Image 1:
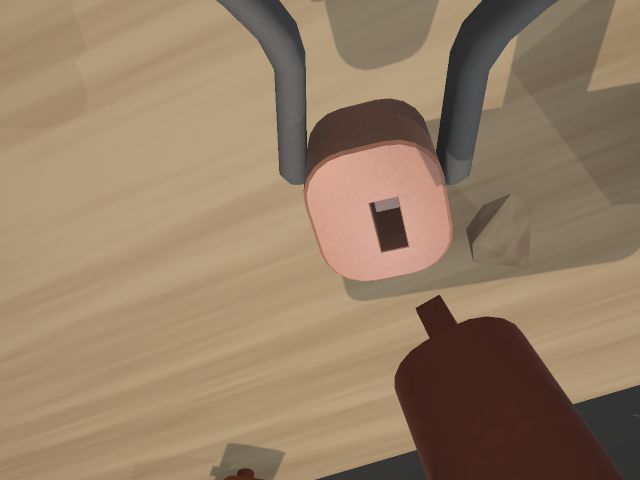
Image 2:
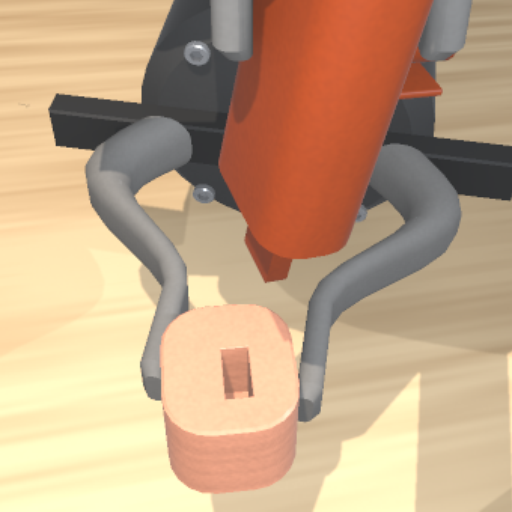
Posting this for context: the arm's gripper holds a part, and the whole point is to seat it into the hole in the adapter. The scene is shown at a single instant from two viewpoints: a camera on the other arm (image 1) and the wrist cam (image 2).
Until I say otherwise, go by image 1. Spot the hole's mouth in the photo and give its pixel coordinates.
(389, 225)
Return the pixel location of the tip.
(440, 322)
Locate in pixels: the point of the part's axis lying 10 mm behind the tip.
(476, 389)
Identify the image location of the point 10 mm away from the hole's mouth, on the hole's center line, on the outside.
(395, 267)
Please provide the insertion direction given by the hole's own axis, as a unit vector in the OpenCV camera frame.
[0.02, -0.56, 0.83]
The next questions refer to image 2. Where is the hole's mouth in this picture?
(236, 371)
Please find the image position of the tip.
(264, 260)
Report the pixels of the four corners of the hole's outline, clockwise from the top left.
(220, 348), (247, 346), (253, 396), (225, 398)
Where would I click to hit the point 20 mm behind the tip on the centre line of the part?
(297, 141)
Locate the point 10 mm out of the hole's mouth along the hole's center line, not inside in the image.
(235, 328)
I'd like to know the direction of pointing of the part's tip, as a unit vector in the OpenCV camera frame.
[-0.19, 0.76, 0.62]
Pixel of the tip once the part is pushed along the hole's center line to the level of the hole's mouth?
(263, 364)
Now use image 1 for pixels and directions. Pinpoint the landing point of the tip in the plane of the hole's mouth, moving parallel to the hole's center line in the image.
(415, 215)
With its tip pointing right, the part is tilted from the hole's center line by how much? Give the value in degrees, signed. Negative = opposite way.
-10
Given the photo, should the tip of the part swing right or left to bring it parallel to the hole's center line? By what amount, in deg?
10° right
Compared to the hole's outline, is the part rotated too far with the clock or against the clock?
against
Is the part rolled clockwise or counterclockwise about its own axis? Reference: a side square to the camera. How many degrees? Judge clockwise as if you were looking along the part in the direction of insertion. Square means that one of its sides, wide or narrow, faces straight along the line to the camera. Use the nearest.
4° counterclockwise
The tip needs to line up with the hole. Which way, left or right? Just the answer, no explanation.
left
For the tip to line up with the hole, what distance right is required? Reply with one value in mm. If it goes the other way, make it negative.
-4
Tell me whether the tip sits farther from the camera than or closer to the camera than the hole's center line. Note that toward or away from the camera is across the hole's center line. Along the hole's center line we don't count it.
closer
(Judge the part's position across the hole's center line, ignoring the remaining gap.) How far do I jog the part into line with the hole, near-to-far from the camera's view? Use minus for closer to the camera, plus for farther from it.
+1 mm
